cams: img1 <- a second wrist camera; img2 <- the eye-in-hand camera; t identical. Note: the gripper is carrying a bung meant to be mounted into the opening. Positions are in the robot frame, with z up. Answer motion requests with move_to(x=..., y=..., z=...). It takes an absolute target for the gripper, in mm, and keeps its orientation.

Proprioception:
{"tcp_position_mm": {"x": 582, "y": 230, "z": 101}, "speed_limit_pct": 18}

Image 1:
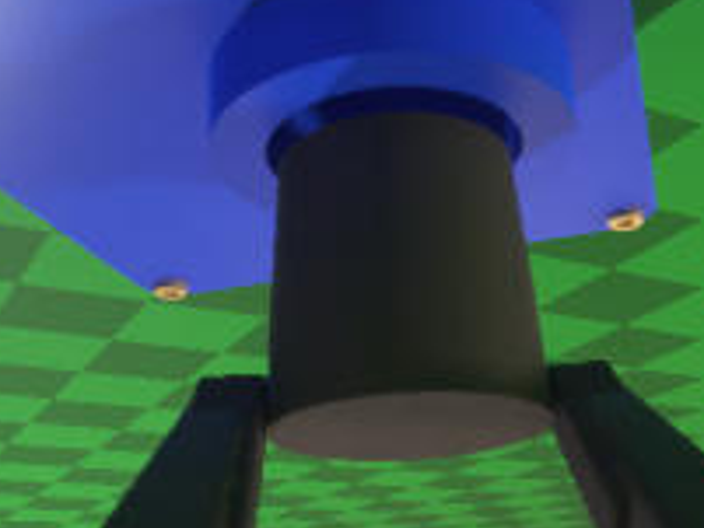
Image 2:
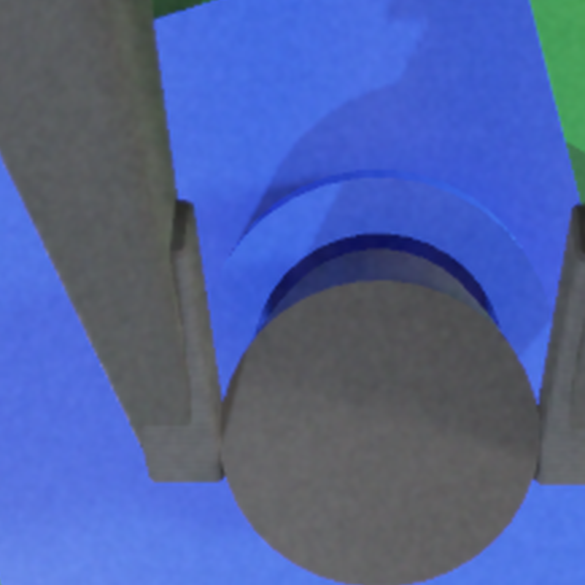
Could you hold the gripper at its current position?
move_to(x=582, y=230, z=101)
